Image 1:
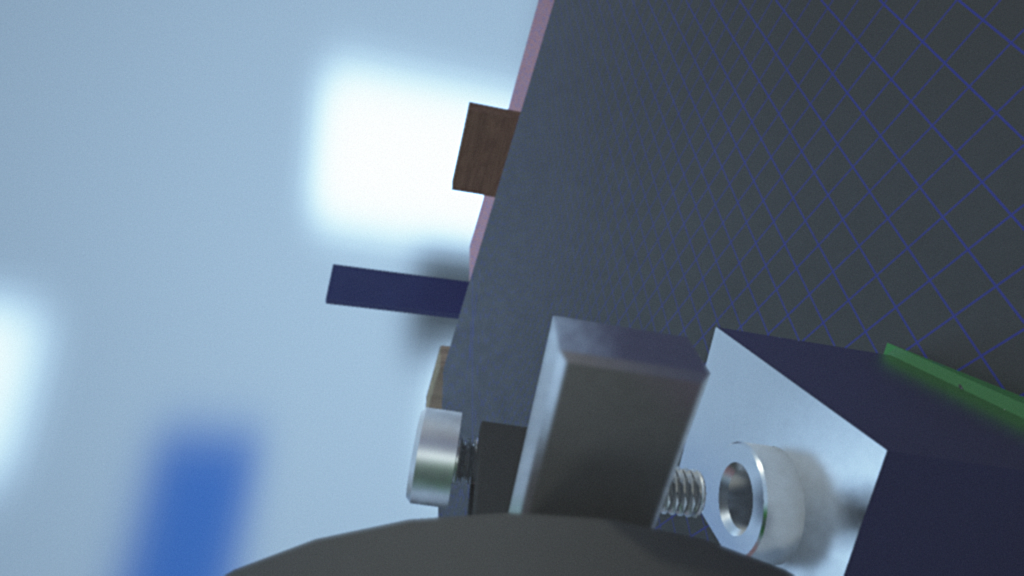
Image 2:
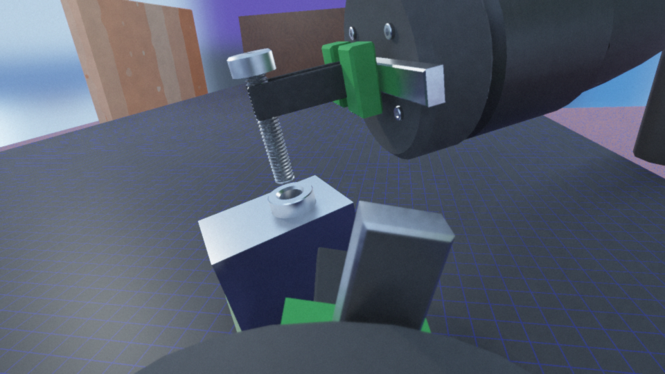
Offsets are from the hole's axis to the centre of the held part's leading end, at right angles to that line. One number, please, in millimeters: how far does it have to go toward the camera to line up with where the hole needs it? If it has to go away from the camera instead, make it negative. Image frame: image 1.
+0.8 mm
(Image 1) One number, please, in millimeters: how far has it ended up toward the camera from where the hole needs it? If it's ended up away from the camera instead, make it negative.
-0.8 mm
